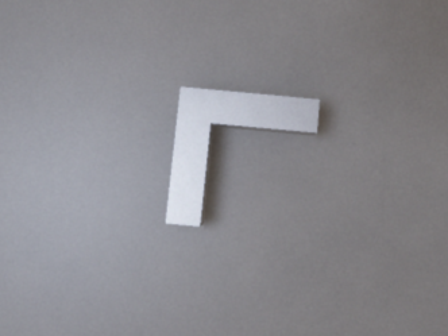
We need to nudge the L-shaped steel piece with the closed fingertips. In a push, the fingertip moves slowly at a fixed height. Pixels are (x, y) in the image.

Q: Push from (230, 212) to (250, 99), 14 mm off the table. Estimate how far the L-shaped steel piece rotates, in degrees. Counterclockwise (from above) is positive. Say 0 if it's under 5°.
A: 14
